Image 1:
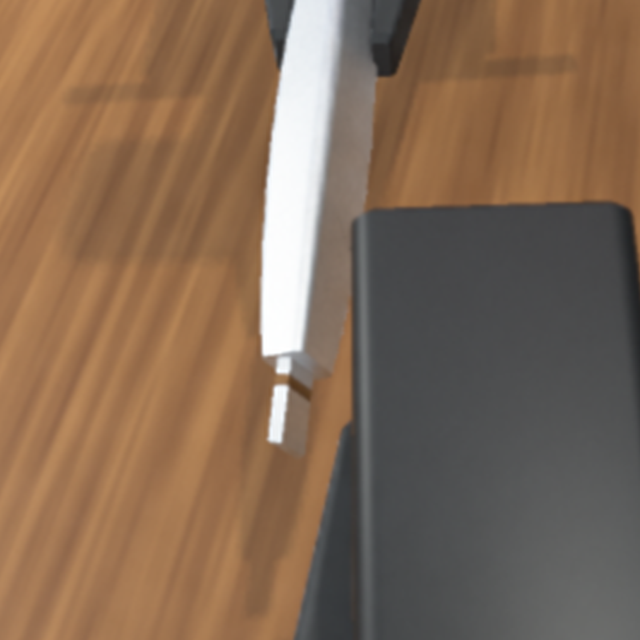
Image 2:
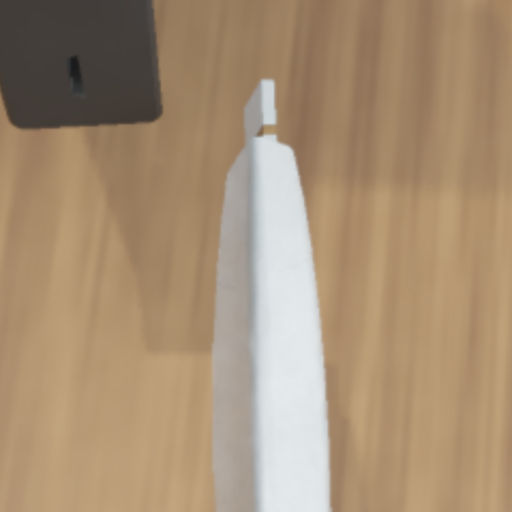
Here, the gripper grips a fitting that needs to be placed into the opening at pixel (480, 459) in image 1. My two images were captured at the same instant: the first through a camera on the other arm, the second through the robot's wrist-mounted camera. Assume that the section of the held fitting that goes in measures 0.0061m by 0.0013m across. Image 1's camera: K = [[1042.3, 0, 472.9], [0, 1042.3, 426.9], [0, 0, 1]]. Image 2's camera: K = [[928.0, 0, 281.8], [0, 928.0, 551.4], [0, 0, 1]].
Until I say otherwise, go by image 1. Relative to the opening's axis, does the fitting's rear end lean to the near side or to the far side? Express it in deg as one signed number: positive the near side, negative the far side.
0
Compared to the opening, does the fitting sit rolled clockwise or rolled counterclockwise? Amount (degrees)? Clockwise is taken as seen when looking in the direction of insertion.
25° clockwise
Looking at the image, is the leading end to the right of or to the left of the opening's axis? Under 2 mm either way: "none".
Left
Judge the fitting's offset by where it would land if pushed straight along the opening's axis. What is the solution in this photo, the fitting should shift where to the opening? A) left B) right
B
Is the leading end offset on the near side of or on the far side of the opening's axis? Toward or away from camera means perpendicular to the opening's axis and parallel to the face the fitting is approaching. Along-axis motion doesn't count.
Far side
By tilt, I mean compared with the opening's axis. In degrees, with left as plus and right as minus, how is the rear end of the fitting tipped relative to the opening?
-5°
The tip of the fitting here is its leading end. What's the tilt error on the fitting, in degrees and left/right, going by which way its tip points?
5° left
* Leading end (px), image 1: (288, 450)
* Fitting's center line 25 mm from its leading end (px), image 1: (309, 262)
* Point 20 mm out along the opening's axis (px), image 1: (471, 303)
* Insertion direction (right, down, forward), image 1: [0.05, 0.93, -0.37]
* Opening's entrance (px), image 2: (75, 77)
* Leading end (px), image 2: (257, 95)
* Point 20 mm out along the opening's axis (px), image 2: (83, 211)
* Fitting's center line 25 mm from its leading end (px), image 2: (263, 265)
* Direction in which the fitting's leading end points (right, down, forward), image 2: [-0.03, -0.94, 0.33]
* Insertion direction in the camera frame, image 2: [-0.12, -0.94, 0.33]
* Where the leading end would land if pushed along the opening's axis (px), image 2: (255, 78)
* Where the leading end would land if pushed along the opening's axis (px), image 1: (287, 472)
